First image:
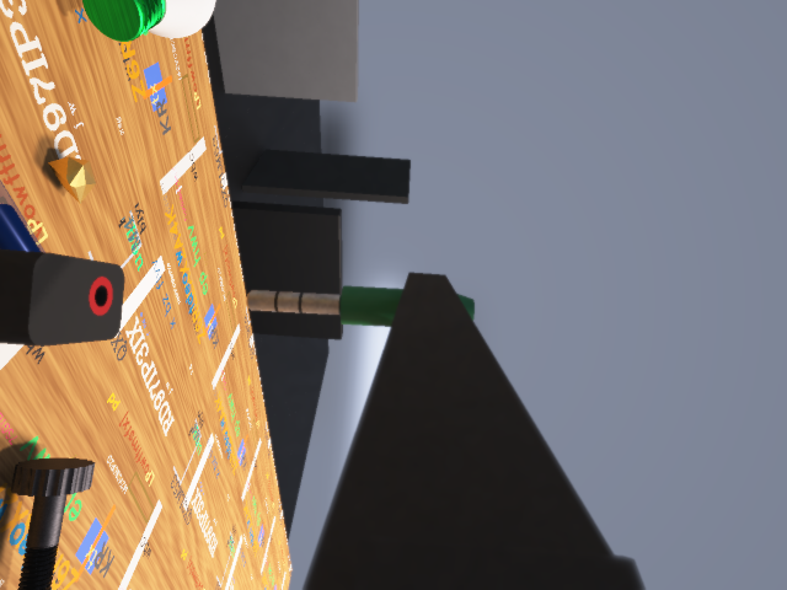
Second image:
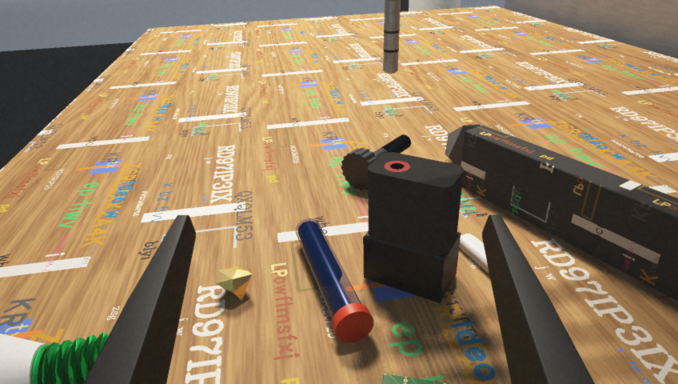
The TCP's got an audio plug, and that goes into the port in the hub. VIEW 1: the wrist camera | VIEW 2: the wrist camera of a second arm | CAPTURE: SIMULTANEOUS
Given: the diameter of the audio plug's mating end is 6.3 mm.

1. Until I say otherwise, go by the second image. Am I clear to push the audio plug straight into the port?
Not yet. Shift the audio plug 4.0 mm to the right and 0.6 mm further from the camera. Then guide it straight in.
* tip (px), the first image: [248, 299]
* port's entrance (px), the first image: [101, 296]
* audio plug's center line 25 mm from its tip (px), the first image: [327, 304]
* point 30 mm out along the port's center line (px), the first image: [197, 303]
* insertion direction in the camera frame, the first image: [-1.00, -0.07, 0.01]
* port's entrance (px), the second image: [397, 166]
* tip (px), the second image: [390, 72]
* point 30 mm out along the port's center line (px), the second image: [398, 105]
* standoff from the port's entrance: 44.7 mm
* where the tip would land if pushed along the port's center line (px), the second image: [388, 166]
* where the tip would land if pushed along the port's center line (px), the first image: [108, 289]
